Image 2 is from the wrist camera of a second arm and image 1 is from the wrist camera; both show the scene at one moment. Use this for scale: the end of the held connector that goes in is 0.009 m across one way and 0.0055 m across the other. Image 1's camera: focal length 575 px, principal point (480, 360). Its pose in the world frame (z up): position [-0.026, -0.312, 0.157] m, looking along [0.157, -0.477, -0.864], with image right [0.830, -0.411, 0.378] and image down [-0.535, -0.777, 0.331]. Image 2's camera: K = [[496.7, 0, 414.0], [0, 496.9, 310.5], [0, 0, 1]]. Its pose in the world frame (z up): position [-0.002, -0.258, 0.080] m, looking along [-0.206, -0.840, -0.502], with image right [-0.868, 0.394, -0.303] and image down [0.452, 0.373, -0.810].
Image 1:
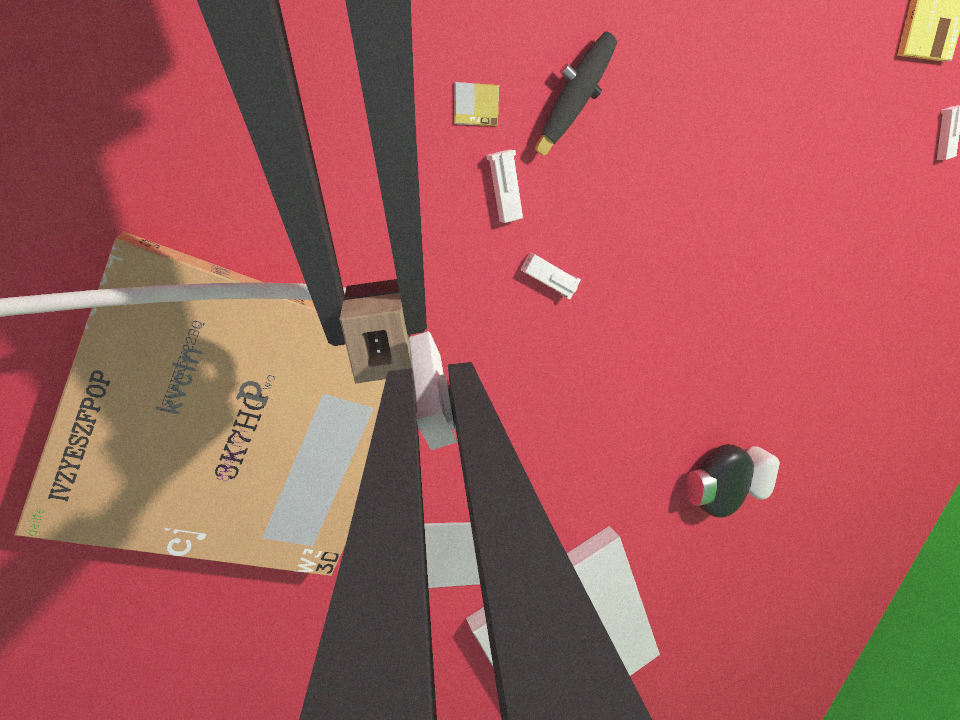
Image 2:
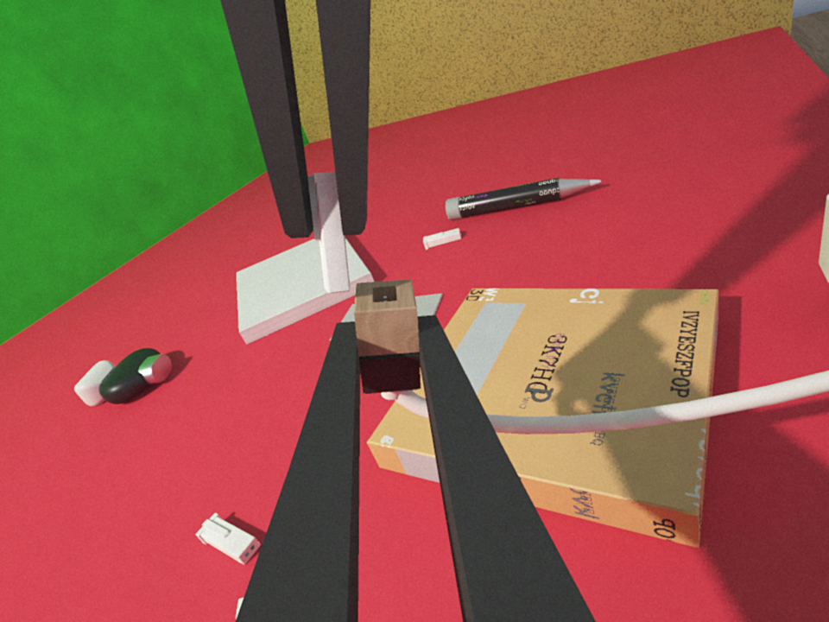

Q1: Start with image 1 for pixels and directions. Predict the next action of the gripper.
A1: Swing the held connector's tail end 3 deg left and 14 deg to the near side, pivoting on its leading end. Roll it 12 deg clockwise, as seen from its tail end. Shift the held connector 12 mm left and 1 mm to the far side. Then push it straight in.
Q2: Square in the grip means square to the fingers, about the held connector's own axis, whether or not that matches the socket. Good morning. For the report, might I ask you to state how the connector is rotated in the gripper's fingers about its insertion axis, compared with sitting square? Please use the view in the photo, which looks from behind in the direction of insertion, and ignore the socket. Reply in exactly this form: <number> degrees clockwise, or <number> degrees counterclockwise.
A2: 14 degrees counterclockwise
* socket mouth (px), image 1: (377, 348)
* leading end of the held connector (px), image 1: (424, 346)
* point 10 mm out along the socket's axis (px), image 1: (376, 367)
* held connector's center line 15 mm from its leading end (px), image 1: (430, 389)
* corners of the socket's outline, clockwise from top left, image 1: (361, 333), (386, 329), (392, 363), (368, 367)
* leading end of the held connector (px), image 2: (337, 290)
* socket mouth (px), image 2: (384, 293)
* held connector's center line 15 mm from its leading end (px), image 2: (330, 229)
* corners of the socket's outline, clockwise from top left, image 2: (372, 287), (395, 285), (397, 300), (372, 302)
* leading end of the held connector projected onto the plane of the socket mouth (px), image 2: (338, 296)
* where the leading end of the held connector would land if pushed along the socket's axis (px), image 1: (424, 343)
